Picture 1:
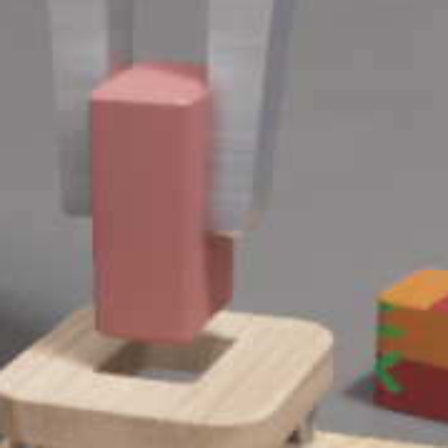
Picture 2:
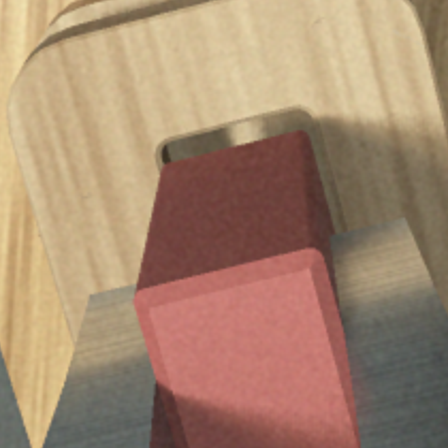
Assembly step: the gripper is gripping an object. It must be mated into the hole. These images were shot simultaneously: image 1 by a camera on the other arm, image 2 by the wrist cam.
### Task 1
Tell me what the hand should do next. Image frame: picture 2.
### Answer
It's lined up and straight, so slide it straight in.

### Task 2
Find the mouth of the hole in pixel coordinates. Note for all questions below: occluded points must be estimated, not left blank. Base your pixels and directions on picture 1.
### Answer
(166, 353)

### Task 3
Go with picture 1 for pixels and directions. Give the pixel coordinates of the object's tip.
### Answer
(165, 321)

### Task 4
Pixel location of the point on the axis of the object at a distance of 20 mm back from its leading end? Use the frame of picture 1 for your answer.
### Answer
(164, 190)

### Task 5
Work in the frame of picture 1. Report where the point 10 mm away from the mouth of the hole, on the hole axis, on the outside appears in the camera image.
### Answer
(165, 290)

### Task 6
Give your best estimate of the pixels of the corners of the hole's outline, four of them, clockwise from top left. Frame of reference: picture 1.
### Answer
(90, 371), (143, 324), (238, 335), (191, 383)

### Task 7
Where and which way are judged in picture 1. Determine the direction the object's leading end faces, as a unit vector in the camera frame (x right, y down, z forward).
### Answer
[0.02, 0.86, 0.51]

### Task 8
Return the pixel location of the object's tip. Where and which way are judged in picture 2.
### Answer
(259, 239)

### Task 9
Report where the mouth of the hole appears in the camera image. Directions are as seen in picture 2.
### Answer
(260, 224)

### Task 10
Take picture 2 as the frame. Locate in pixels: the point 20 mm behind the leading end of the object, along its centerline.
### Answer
(259, 316)

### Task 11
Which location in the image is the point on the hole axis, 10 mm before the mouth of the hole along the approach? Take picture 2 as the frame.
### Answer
(259, 258)

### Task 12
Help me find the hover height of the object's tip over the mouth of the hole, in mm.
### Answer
5.2 mm

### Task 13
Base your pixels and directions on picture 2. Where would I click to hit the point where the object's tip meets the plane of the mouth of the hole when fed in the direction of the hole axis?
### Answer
(259, 223)

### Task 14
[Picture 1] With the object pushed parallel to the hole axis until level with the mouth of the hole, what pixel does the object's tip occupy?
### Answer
(165, 353)

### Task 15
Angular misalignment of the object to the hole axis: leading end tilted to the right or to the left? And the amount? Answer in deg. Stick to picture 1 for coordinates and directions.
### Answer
0°
